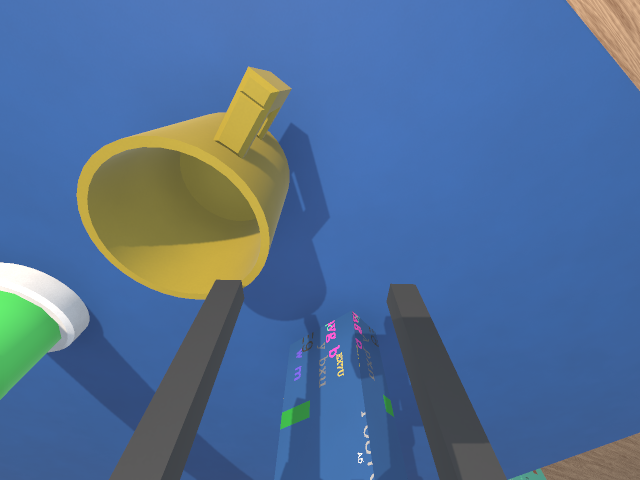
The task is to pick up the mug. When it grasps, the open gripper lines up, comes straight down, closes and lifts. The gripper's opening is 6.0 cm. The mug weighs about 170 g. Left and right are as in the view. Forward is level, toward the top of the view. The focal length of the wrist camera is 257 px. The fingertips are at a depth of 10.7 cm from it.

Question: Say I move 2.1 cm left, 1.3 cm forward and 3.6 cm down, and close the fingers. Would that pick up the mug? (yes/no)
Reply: yes

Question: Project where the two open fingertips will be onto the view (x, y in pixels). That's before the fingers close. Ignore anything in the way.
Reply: [216, 219] and [334, 222]

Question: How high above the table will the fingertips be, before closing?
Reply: 4.8 cm

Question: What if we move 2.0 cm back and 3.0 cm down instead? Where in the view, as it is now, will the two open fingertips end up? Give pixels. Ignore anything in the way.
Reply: [263, 277] and [371, 280]

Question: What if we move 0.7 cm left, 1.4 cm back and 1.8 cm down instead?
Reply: [243, 284] and [362, 287]
